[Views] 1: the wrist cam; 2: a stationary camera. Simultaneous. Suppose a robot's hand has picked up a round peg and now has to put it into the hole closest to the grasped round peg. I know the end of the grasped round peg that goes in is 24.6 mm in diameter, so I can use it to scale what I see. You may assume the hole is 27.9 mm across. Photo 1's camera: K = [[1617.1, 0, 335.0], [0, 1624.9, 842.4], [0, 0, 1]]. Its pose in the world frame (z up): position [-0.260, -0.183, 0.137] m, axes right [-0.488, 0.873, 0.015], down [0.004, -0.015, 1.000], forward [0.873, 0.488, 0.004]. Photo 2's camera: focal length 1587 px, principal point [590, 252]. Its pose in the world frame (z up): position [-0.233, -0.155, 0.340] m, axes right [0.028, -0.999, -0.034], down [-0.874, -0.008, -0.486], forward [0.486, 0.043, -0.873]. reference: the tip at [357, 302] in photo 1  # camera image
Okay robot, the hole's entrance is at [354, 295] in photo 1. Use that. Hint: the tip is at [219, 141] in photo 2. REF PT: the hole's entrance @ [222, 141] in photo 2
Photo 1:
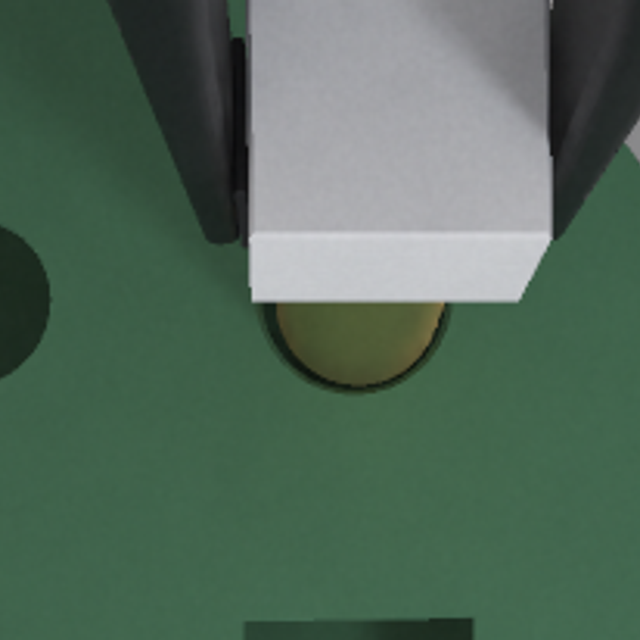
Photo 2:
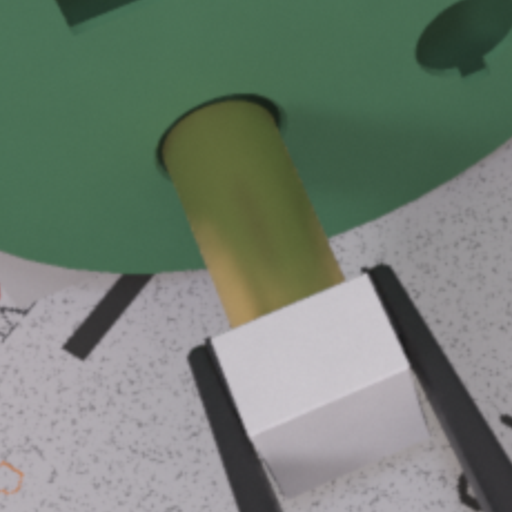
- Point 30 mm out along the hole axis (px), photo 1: [358, 219]
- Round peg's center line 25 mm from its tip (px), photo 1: [367, 248]
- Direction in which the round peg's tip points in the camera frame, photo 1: [-0.04, -0.04, 1.00]
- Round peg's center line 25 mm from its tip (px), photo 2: [257, 229]
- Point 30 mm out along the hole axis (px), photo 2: [273, 248]
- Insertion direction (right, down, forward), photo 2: [-0.45, -0.77, 0.45]
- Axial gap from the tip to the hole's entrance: 0.7 mm
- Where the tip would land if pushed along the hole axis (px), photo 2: [218, 138]
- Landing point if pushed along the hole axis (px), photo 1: [357, 304]
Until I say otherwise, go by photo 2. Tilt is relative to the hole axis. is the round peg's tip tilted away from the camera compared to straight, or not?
yes
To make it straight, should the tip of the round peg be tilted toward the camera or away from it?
The tip should be tilted 2° toward the camera.
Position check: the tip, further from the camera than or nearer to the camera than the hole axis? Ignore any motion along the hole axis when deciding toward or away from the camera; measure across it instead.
Nearer
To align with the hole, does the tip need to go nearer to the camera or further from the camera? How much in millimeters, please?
1.3 mm further
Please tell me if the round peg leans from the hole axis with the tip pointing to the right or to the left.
Right
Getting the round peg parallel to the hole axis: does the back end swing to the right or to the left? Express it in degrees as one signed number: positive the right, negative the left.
2
